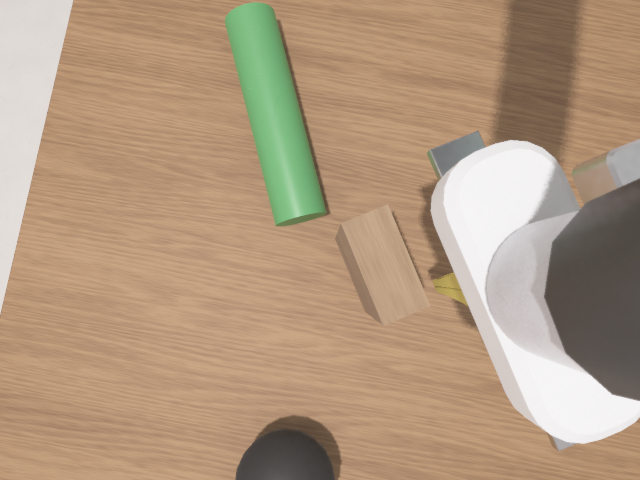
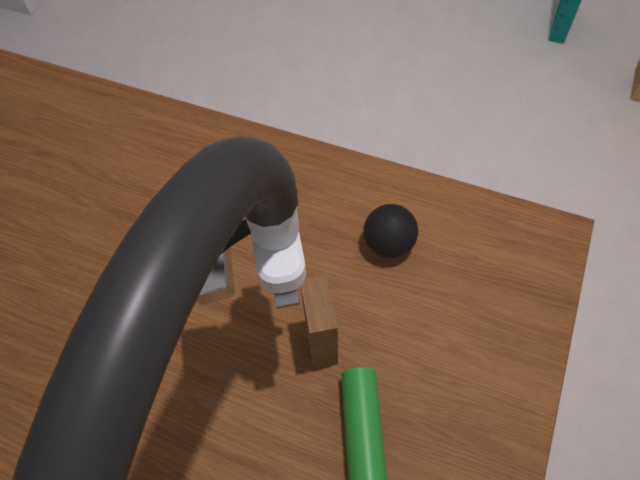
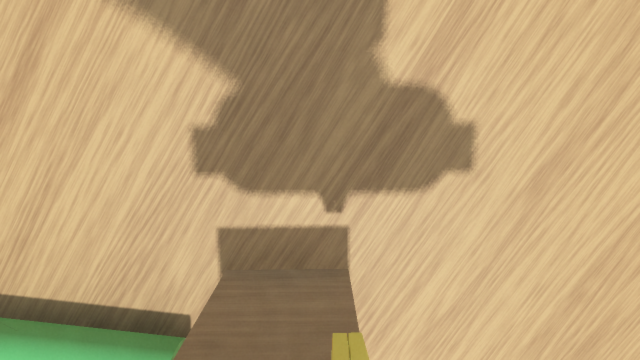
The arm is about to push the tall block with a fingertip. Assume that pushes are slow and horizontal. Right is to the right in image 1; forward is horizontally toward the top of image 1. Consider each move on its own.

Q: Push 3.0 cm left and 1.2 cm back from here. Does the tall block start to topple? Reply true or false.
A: true

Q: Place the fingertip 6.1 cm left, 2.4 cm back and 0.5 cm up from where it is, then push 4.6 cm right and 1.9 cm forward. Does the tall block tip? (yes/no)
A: yes

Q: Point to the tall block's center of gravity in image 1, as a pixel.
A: (374, 266)

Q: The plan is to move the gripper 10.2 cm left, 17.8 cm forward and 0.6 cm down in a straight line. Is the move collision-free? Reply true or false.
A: true

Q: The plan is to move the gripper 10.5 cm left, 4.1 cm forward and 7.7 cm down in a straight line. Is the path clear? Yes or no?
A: No
